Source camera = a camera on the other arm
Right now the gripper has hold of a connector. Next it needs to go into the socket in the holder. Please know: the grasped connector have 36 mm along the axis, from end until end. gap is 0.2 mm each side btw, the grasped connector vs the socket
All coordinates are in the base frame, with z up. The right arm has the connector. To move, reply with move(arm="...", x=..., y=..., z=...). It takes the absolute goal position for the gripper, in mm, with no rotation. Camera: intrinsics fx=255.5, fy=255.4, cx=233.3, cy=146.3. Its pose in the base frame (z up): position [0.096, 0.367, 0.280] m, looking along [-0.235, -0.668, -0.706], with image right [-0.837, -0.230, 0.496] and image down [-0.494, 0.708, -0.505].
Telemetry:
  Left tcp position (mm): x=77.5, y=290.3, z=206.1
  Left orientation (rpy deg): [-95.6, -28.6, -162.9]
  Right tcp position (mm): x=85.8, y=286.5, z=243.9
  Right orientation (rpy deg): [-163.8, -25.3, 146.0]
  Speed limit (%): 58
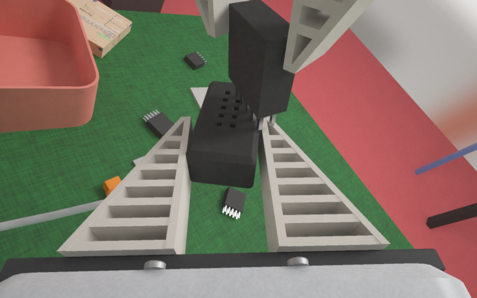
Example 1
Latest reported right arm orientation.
[-163.8, -25.3, 146.0]
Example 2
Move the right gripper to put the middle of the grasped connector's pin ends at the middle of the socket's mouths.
move(arm="right", x=93.9, y=286.9, z=238.6)
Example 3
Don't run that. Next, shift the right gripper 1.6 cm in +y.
move(arm="right", x=85.8, y=302.5, z=243.9)
